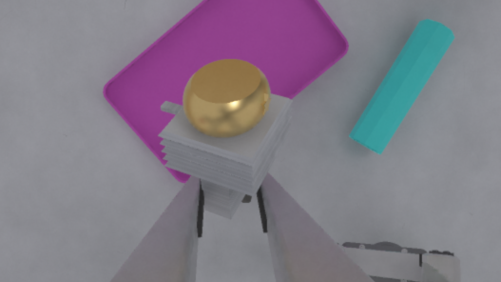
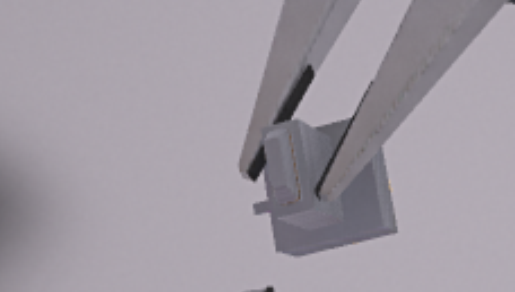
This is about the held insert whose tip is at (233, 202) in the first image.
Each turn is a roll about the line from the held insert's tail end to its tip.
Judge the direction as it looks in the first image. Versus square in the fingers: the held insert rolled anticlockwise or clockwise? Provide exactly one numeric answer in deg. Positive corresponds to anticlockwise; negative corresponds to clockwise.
-28
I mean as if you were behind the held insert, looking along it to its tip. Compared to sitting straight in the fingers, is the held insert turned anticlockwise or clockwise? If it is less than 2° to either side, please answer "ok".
clockwise
